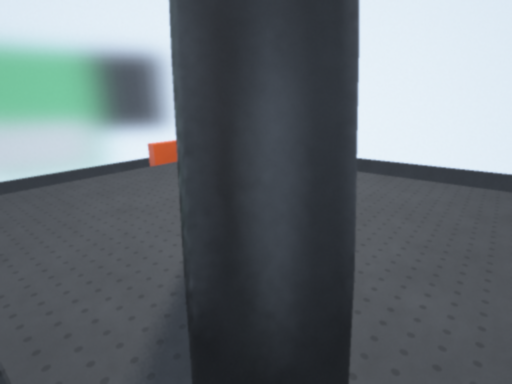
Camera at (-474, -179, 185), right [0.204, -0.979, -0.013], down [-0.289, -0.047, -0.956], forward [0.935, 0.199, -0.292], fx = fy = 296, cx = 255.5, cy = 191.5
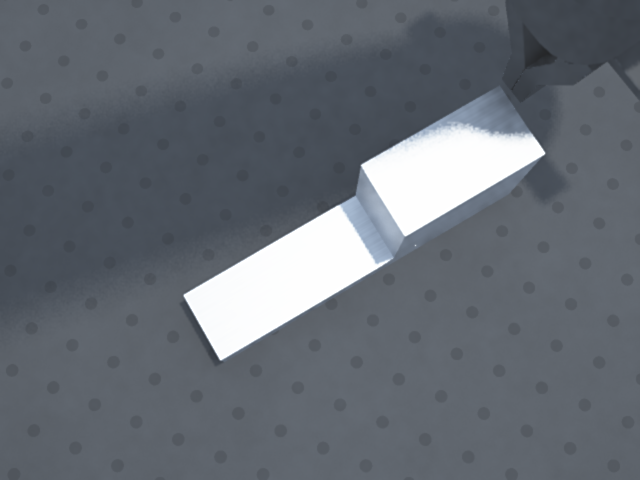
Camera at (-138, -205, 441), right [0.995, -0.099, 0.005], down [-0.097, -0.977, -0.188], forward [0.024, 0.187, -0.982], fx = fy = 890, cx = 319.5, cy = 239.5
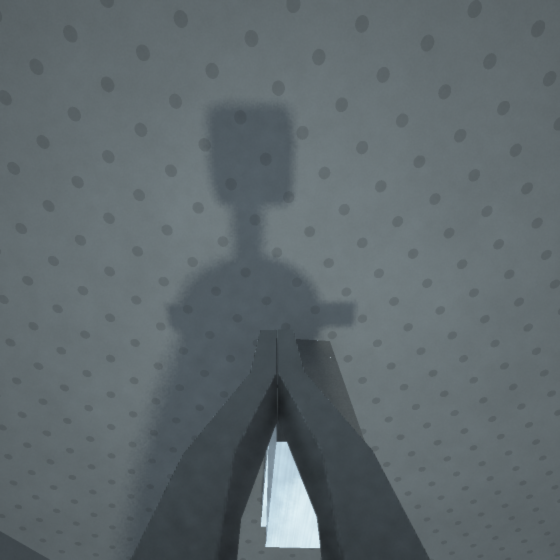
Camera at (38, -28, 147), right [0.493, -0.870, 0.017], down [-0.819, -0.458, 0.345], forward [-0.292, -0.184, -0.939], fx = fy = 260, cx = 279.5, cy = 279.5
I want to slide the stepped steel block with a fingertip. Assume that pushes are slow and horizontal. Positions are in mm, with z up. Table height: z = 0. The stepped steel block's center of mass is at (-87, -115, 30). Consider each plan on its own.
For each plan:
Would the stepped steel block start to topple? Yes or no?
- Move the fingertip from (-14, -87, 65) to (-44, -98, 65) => No
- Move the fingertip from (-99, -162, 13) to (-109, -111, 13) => No
